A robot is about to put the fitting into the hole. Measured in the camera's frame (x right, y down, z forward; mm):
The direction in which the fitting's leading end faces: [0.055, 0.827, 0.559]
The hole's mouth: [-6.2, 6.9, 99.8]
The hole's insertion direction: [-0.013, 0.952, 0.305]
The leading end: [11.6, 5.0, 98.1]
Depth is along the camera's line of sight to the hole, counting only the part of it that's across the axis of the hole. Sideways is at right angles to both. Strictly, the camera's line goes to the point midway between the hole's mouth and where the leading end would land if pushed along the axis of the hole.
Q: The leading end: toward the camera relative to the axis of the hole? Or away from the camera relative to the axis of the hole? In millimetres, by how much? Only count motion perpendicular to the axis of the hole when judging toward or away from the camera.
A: 0.5 mm toward

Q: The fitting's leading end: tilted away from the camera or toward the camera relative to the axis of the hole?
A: Away

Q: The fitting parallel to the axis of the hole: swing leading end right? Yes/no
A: No

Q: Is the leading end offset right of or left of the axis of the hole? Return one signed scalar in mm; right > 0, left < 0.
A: +17.7
